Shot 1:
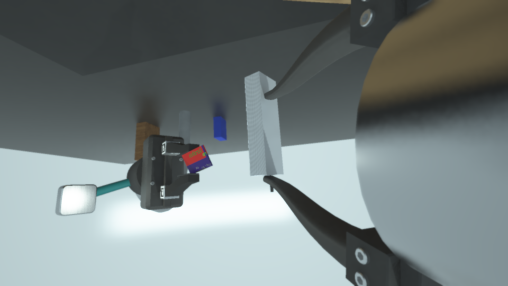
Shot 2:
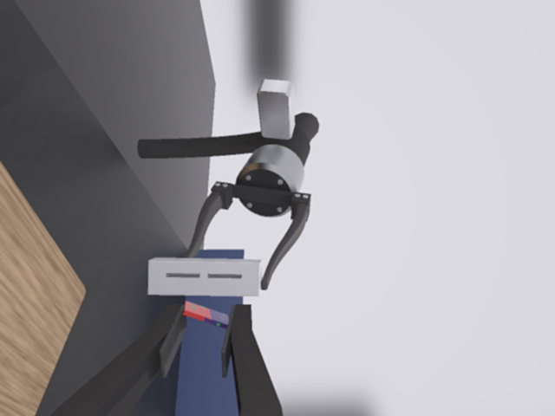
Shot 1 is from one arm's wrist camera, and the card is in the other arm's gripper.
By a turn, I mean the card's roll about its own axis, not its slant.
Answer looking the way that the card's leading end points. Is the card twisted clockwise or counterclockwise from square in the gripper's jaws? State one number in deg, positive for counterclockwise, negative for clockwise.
-21

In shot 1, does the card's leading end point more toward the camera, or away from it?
toward

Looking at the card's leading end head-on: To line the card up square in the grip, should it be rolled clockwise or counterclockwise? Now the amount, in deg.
clockwise, 21°

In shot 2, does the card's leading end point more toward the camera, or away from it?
away

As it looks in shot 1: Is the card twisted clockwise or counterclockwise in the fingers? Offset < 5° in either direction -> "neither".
counterclockwise

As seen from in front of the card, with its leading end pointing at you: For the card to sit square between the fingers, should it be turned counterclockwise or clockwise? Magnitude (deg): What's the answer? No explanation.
clockwise, 21°
